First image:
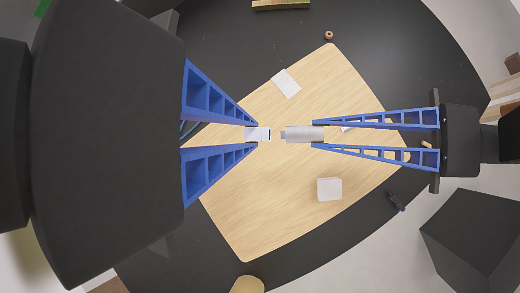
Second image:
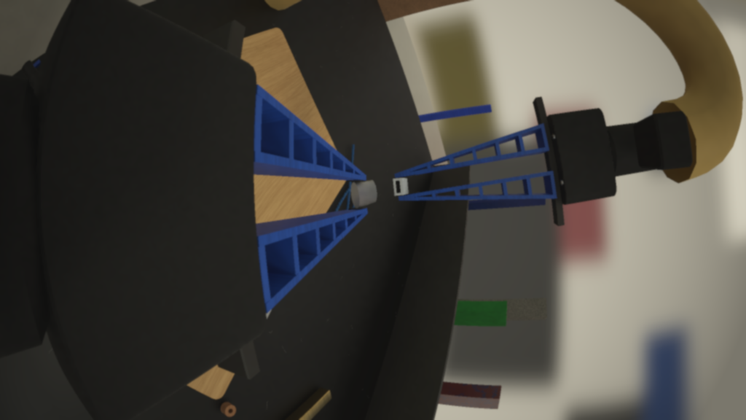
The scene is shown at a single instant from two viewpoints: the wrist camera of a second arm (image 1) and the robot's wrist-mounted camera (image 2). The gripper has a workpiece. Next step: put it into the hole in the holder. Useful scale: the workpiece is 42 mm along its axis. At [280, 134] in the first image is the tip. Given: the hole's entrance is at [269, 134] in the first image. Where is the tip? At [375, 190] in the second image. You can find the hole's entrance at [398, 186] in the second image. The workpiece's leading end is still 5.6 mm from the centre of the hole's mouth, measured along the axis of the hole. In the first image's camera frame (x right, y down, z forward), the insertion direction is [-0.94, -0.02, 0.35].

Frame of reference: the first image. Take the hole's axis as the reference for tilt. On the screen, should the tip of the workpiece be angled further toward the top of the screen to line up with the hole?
Yes
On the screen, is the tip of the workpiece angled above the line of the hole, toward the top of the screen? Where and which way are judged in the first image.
No
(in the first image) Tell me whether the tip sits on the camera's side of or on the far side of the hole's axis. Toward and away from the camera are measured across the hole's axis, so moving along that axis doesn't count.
Far side
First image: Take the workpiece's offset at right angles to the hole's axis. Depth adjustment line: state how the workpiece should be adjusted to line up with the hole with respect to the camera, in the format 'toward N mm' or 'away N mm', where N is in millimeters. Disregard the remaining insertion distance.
toward 17 mm
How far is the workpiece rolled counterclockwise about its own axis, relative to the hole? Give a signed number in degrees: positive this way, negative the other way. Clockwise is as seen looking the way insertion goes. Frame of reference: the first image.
1.6
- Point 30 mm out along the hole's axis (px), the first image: [302, 135]
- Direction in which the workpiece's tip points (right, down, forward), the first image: [-0.95, 0.02, 0.32]
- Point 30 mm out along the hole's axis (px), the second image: [389, 187]
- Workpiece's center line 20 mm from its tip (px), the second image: [366, 192]
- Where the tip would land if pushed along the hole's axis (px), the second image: [377, 190]
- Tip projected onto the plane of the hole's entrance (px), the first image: [275, 134]
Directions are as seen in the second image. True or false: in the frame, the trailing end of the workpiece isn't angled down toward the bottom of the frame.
False
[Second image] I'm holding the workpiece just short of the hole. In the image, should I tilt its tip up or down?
Down
